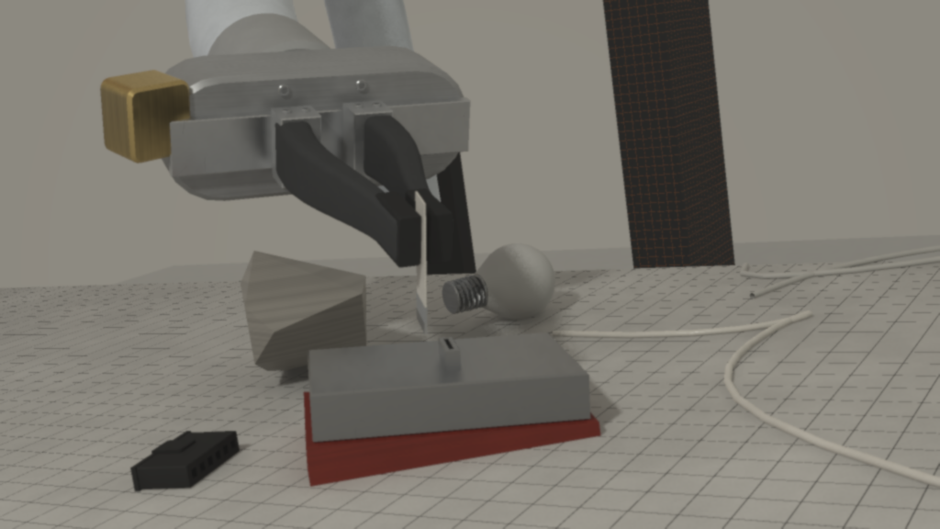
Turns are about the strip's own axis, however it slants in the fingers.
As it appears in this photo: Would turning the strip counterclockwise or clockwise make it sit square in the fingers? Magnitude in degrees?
counterclockwise, 10.6°
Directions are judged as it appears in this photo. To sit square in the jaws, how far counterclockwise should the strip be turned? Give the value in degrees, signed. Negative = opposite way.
10.6
